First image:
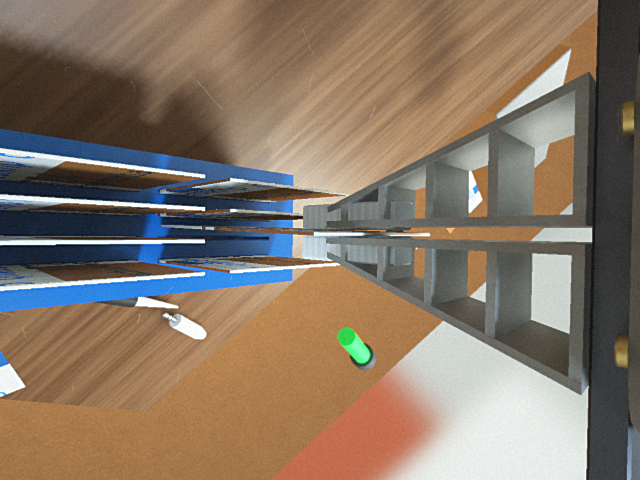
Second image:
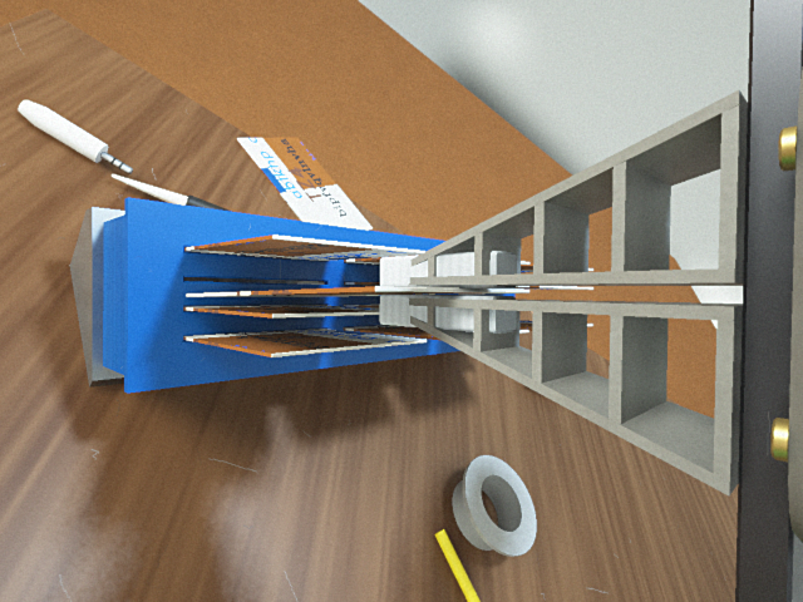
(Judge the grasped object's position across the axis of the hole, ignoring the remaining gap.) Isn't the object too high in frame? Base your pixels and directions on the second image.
No

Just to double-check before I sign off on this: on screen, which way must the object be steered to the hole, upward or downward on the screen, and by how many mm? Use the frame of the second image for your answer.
Upward, 5 mm

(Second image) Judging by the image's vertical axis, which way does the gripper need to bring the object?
Up

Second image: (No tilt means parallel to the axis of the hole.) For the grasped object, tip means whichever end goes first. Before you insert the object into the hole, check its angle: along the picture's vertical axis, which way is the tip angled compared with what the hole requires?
Down

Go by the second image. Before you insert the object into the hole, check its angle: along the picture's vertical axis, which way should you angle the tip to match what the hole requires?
Up

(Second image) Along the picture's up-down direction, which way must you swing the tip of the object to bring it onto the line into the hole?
Upward
